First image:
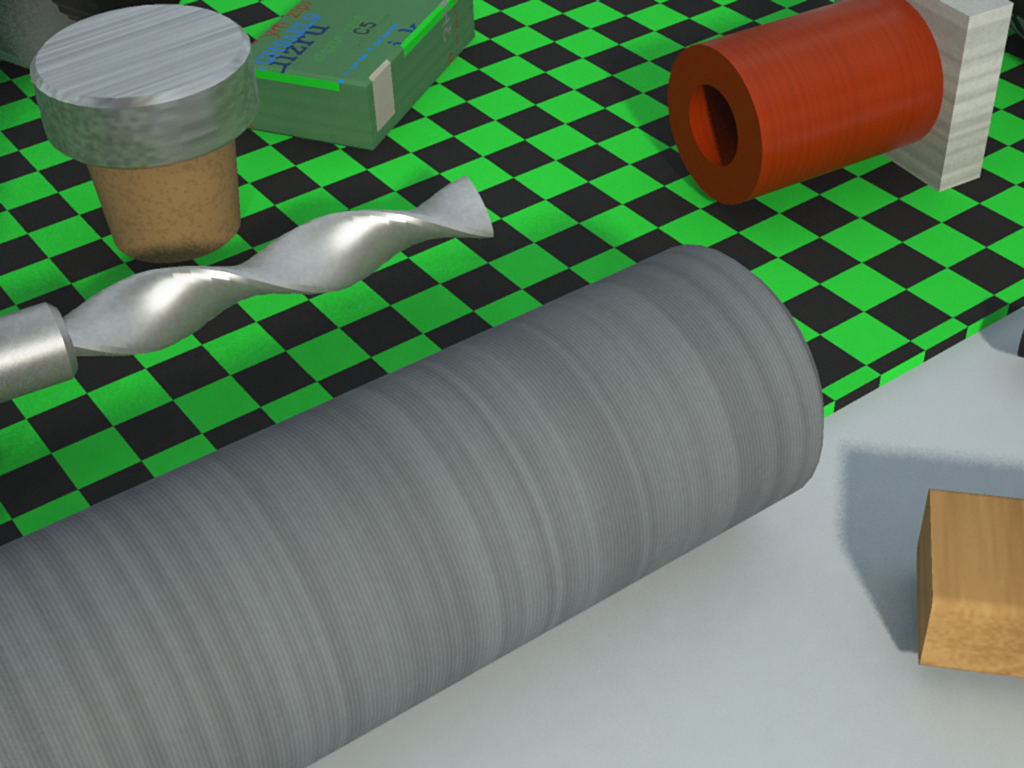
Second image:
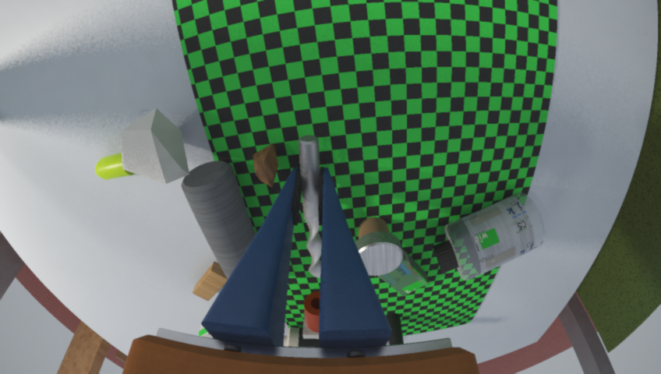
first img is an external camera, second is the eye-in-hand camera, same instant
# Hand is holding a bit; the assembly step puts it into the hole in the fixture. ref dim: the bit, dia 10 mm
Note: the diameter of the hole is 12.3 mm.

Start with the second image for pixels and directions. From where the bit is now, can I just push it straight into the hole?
Yes. It's lined up and straight, so push it straight in.
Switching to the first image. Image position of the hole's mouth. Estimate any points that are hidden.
x=713, y=125
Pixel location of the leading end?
x=477, y=206
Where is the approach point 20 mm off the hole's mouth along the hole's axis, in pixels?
x=596, y=163
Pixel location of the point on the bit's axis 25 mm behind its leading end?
x=308, y=260
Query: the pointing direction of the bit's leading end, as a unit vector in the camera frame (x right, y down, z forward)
[0.87, -0.33, 0.36]
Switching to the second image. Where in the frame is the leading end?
x=315, y=274
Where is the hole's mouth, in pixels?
x=318, y=303
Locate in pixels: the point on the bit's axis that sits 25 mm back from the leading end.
x=314, y=250
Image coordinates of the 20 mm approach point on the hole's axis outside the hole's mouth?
x=317, y=289
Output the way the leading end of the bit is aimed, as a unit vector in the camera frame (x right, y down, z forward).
[0.01, 0.83, 0.56]
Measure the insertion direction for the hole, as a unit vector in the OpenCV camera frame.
[0.00, 0.83, 0.55]
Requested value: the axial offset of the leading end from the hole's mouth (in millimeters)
39.2
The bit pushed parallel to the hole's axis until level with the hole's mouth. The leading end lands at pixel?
x=317, y=302
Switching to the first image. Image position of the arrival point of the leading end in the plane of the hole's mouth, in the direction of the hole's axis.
x=715, y=129
